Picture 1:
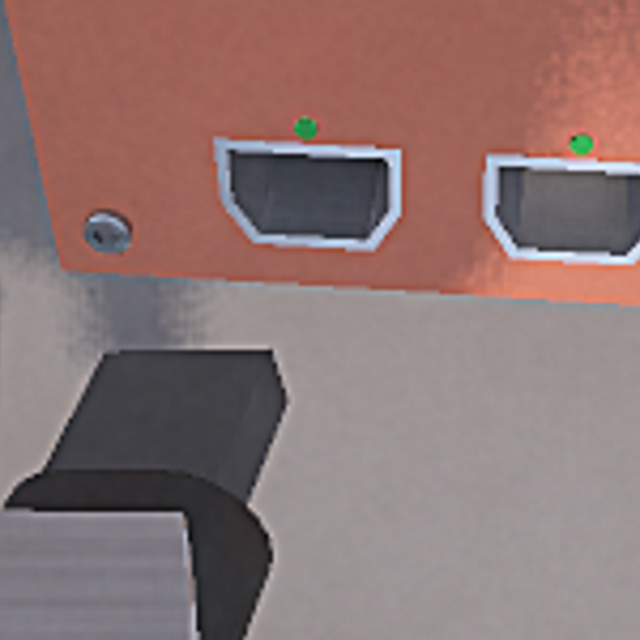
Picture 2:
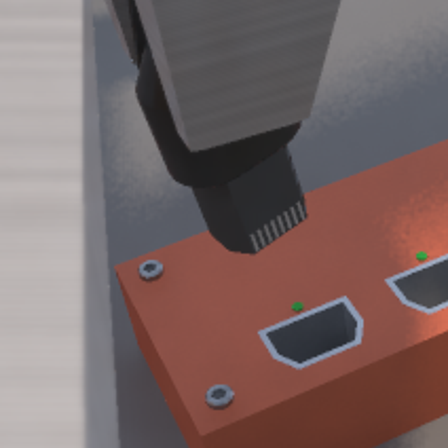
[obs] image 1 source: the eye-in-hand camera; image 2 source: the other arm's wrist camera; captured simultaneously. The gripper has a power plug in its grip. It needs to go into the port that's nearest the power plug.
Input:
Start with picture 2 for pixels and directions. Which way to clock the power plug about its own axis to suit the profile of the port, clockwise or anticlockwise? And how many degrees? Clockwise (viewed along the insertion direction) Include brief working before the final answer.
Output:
Across its tip, its midline runs from [226, 249] to [302, 198]
Matched to the port, that would run from [222, 244] to [306, 202]
So it's rolled about 12° anticlockwise
So: 12° clockwise
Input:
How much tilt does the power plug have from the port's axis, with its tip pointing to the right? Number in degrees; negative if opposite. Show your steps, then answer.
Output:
Tip at [264, 223]
10 mm back along its center line: [247, 175]
If it were straight, that would be at [255, 172]
The difference has a component of 8.7 px to the left
At about 6.85 px/mm, that's 8.7 / 6.85 = 1.3 mm
Its tail end leans asin(1.3 / 10) = 7° that way, so its tip points to the right
So: 7
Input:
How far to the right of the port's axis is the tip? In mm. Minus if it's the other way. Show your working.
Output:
Tip at [264, 223], port at [315, 334]
Gap along the axis ≈ 27.1 mm
Pushed straight in, it lands at [286, 344]
Its miss has a component of 30.5 px to the left
Scale that way ≈ 5.94 px/mm
Offset = 30.5 / 5.94 = 5.1 mm
So: -5.1
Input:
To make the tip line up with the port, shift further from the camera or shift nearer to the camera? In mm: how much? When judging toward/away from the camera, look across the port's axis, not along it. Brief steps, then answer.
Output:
Picture 2: tip at [264, 223], port at [315, 334]
Picture 1: tip at [204, 390], port at [310, 196]
Let g be the gap along the axis, d the offset away from picture 2's camera, and s the offset to the right in picture 2
s ≈ -5.1 mm
In picture 2 it looks 17.8 mm out along the axis: 0.69 g + 0.72 d + 0.01 s = 17.8
In picture 1 it looks 17.1 mm out along the axis: 0.61 g - 0.79 d + 0.07 s = 17.1
Solving: g = 27.1 mm, d = -1.2 mm
So: 1.2 mm further
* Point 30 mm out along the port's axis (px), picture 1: [263, 423]
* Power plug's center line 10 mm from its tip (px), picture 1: [166, 475]
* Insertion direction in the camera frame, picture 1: [0.07, -0.77, 0.64]
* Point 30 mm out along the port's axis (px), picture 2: [295, 199]
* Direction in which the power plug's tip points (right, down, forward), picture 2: [0.22, 0.69, 0.69]
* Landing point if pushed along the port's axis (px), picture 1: [253, 189]
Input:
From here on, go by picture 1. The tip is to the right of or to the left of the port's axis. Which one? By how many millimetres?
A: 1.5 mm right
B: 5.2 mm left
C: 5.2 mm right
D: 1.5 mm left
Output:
B
